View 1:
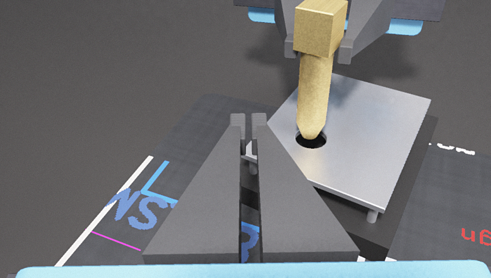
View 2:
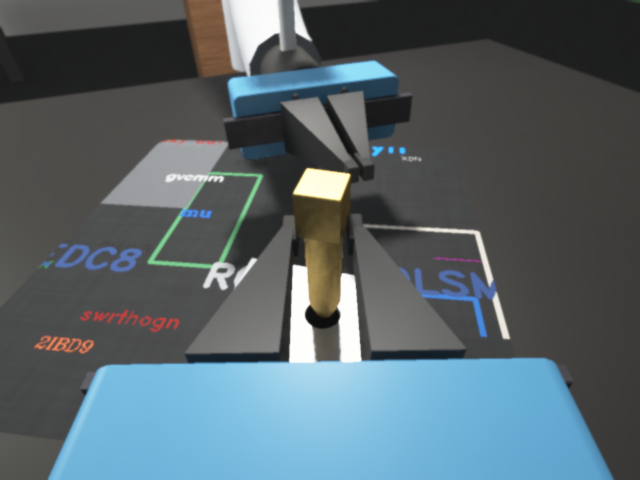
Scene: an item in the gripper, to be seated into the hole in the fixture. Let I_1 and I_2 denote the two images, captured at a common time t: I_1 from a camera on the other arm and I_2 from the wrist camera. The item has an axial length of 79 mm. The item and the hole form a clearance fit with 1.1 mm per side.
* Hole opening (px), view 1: (311, 137)
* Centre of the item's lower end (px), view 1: (309, 134)
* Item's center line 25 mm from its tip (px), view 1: (312, 99)
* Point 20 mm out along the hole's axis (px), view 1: (313, 110)
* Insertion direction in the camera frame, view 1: [0.03, 0.75, 0.66]
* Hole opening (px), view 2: (322, 313)
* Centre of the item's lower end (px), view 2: (324, 310)
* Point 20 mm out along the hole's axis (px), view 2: (321, 287)
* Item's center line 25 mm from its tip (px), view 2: (324, 277)
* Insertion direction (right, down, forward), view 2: [0.03, 0.77, 0.64]
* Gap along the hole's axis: 2 mm
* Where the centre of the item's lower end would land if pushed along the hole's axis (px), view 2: (324, 313)
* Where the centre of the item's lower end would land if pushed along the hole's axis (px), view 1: (309, 137)

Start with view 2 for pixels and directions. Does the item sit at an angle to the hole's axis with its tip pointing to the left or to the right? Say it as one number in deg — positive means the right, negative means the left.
0

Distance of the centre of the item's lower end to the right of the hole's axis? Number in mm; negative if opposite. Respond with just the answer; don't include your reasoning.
1

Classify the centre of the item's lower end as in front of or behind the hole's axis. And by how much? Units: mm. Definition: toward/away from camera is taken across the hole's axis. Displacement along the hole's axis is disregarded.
0 mm

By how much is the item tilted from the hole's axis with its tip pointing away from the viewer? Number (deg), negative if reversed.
2

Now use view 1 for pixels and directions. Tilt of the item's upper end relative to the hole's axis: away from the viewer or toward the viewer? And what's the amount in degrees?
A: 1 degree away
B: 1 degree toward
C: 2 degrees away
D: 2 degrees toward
C

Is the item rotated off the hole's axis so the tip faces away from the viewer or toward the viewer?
Toward
